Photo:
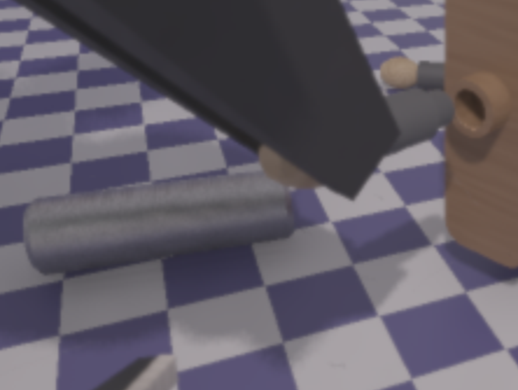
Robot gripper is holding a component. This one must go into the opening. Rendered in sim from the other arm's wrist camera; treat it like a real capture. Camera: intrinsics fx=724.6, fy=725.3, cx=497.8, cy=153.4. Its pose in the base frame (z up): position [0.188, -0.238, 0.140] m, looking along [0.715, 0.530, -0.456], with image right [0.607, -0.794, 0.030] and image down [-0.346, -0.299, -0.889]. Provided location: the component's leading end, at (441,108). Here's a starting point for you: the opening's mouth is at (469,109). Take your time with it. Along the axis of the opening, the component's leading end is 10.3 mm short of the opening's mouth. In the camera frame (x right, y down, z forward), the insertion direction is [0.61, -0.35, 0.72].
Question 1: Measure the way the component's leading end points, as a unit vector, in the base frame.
[1.00, -0.02, -0.09]
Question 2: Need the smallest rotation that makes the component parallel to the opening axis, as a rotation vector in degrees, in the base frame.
[0, -5, 1]
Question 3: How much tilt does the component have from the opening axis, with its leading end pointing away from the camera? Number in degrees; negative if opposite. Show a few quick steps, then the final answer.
Leading end at (441,108)
30 mm back along its center line: (348,137)
If it were straight, that would be at (349,149)
The difference has a component of 3.0 px nearer to the camera
At about 2.72 px/mm, that's 3.0 / 2.72 = 1.1 mm
Its rear end leans asin(1.1 / 30) = 2° that way, so its leading end points further from the camera
Answer: 2
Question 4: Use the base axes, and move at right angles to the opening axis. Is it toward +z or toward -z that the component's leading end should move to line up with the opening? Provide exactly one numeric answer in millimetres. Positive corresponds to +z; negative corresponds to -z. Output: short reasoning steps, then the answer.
Move toward the bottom of the picture ≈ 3.2 mm, along [0.00, -0.56, -0.83]
Move further from the camera ≈ 1.6 mm, along [0.00, 0.83, -0.56]
z: 3.2 × -0.83 + 1.6 × -0.56 = -3.6 mm
Answer: -3.6
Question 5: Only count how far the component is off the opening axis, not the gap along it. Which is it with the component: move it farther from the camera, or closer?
Move it farther from the camera, 1.6 mm.
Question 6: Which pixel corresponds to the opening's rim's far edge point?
(456,114)
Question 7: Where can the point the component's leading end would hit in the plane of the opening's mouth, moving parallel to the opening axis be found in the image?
(467,96)
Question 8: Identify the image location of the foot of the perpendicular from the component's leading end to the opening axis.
(442,121)
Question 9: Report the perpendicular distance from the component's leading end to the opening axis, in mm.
3.6 mm
